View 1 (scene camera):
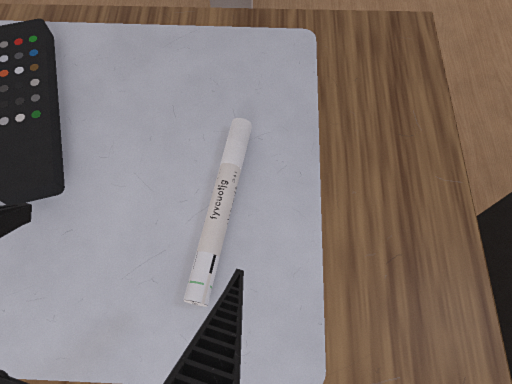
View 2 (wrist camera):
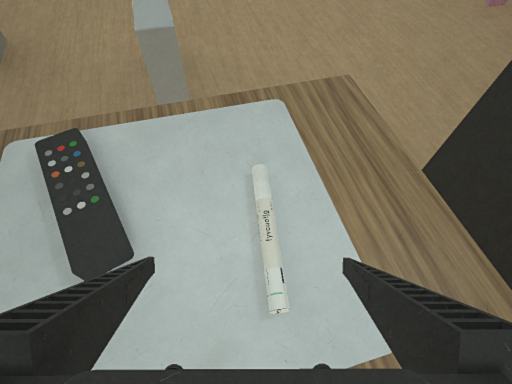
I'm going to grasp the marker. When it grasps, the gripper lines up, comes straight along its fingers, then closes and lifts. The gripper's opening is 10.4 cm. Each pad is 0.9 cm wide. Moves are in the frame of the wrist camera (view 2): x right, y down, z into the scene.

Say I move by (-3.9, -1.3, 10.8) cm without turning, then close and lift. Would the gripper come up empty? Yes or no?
Yes

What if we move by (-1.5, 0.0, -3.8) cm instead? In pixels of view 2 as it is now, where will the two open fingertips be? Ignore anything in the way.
(87, 287) and (334, 288)

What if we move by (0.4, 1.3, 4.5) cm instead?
(183, 267) and (329, 267)
